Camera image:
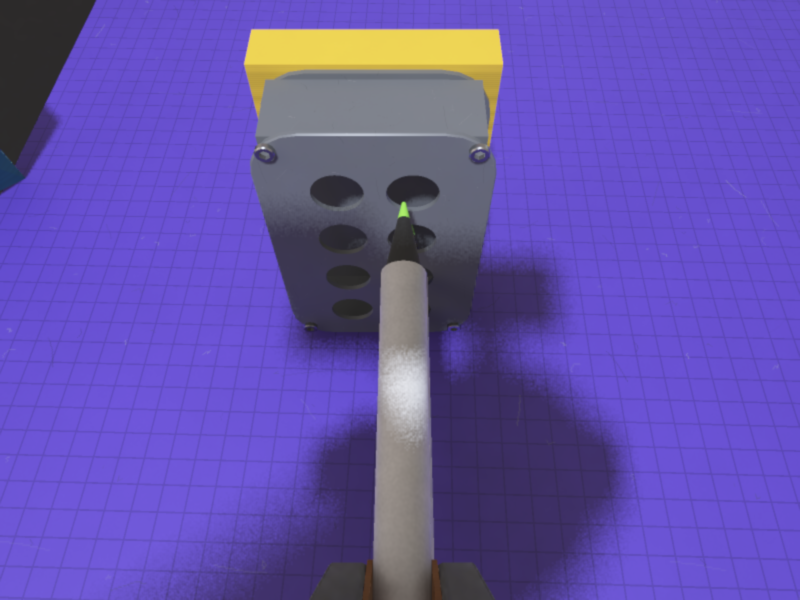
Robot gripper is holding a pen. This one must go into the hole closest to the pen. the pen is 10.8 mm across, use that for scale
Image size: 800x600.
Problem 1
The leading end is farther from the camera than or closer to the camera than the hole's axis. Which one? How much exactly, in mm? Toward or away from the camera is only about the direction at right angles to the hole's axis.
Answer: closer, 5.9 mm

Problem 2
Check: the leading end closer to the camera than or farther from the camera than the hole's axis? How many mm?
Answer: closer, 5.9 mm

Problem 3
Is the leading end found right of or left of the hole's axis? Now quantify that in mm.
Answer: left, 2.4 mm

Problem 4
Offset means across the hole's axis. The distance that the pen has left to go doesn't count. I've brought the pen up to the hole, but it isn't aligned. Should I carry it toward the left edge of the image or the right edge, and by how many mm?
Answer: The right edge, 2.4 mm

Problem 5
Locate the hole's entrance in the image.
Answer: [412, 193]

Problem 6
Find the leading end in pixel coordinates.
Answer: [403, 203]

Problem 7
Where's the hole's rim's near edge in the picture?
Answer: [412, 175]

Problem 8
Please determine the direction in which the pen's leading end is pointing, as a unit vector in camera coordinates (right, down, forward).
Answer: [0.00, -0.85, 0.53]

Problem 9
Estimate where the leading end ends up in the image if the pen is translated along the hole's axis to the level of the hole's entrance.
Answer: [403, 179]

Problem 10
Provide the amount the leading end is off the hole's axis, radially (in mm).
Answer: 6.4 mm
